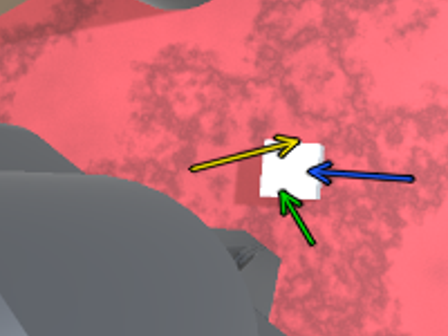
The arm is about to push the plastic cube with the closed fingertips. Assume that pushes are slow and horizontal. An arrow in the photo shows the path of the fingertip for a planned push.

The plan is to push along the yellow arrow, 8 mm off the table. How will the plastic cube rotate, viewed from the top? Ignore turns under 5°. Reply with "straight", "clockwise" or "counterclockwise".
clockwise
